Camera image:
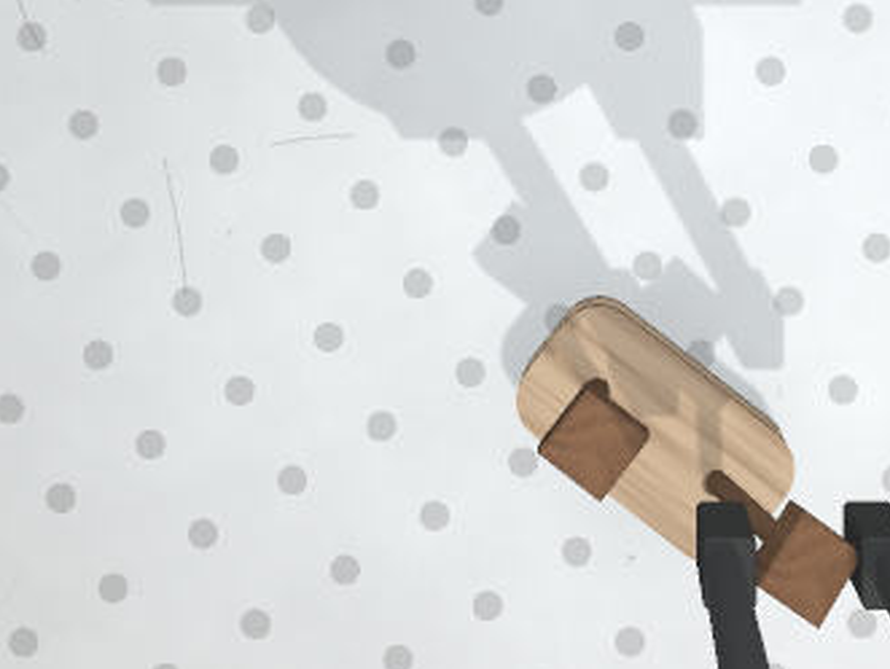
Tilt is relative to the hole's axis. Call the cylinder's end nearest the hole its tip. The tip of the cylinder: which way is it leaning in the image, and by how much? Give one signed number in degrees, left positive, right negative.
17°
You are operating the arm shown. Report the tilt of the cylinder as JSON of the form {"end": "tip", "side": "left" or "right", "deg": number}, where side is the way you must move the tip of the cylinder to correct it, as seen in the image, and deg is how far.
{"end": "tip", "side": "right", "deg": 17}
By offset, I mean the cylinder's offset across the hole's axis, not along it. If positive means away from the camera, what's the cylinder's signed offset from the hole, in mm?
-1.5 mm
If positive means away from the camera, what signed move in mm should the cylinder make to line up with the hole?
+1.5 mm
